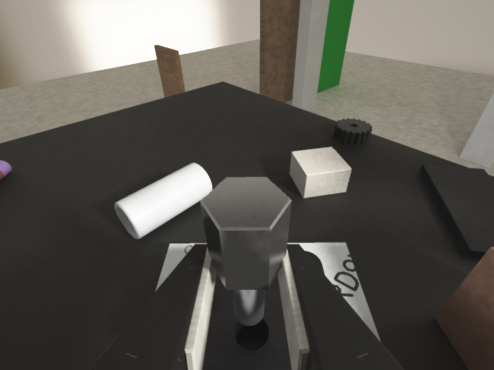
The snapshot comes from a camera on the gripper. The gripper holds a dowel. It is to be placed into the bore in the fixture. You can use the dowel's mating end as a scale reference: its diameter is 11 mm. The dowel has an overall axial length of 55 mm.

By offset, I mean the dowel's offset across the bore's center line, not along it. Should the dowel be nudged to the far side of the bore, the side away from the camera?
No
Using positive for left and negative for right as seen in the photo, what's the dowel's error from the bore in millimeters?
+0.6 mm
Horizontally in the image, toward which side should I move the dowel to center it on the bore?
The right.
